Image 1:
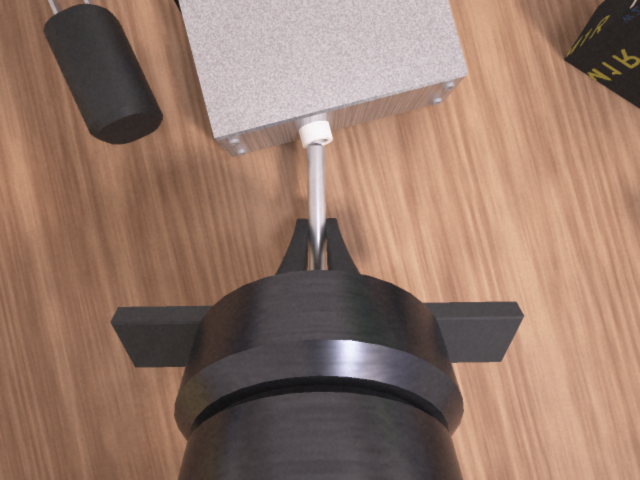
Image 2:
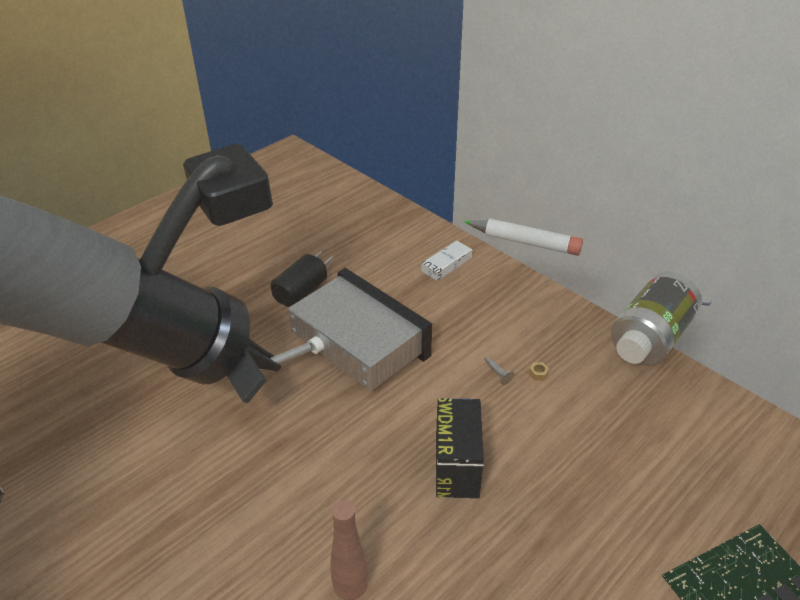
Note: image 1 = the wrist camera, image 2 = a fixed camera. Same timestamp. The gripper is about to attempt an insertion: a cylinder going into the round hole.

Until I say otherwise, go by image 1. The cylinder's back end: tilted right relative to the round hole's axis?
No
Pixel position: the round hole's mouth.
x=317, y=143
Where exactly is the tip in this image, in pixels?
x=315, y=144
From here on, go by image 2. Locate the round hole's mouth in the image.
x=312, y=347
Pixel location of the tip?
x=310, y=346
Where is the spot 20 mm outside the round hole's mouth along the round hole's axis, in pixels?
x=292, y=360
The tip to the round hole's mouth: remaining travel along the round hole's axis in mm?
0.7 mm
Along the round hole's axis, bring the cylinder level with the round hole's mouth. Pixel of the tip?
x=311, y=345
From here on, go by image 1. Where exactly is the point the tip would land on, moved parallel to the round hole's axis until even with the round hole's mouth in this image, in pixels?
x=315, y=143
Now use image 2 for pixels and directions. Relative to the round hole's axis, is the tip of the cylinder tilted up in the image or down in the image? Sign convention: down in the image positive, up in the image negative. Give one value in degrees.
11
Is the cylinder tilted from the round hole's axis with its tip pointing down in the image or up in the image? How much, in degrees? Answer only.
Down, 11°
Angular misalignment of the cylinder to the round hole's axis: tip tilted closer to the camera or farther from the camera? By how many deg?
Closer, 9°
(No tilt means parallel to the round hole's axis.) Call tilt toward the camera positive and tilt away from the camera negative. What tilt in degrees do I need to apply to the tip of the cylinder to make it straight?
-9°
